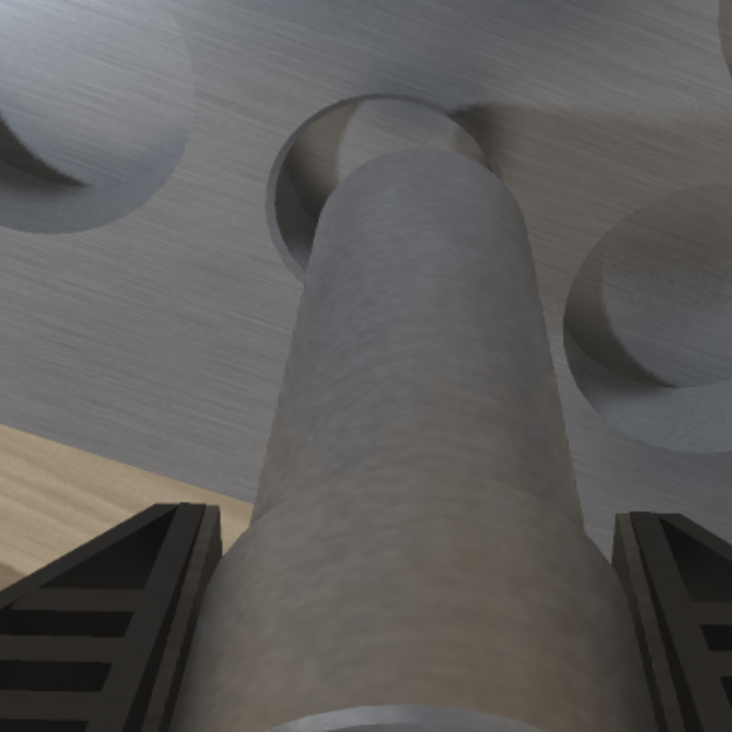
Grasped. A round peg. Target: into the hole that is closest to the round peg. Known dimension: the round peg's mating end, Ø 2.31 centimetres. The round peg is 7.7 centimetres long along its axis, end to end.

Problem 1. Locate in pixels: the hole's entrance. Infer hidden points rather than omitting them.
(385, 209)

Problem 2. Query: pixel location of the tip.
(421, 240)

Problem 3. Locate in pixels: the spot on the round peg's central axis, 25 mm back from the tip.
(419, 357)

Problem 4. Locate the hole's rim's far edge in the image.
(381, 308)

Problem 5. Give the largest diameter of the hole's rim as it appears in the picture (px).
224

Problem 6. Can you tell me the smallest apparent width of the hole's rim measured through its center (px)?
206

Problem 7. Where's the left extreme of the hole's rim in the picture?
(273, 203)

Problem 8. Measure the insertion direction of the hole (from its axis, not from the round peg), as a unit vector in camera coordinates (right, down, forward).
[0.02, -0.36, 0.93]

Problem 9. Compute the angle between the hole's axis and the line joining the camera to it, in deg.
22.8

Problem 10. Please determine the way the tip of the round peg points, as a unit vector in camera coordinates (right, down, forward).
[0.02, -0.37, 0.93]

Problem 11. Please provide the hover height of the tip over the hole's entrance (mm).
16.9

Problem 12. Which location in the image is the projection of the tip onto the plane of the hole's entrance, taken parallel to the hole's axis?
(422, 184)

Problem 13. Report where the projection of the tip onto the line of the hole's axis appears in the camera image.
(380, 267)

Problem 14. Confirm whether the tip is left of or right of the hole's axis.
Right

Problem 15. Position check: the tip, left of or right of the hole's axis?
Right

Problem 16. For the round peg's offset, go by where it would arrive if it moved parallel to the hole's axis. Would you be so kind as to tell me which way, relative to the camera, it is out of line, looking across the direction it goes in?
Toward the camera

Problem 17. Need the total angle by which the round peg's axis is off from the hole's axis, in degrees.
0.4
